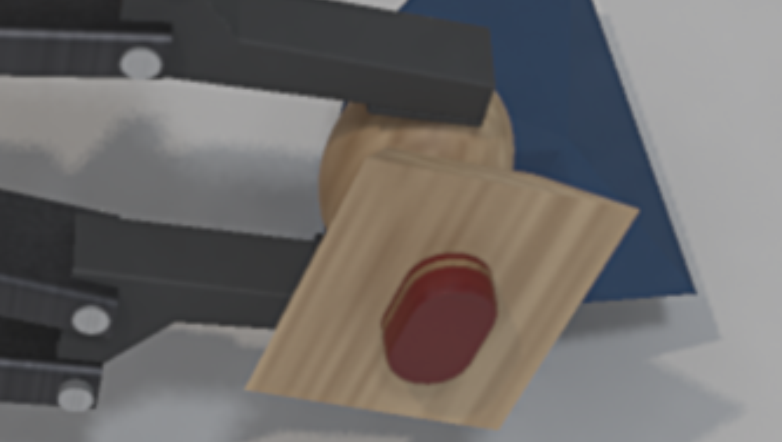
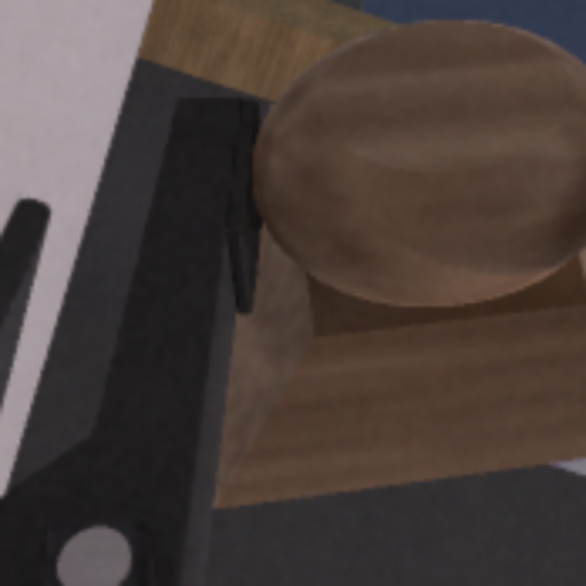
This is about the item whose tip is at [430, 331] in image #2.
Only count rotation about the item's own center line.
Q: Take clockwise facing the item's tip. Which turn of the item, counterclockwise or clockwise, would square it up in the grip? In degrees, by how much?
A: Counterclockwise, 9°
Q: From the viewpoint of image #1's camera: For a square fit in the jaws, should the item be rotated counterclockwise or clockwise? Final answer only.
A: Counterclockwise
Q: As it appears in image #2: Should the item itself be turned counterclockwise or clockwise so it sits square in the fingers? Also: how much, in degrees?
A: Clockwise, 9°
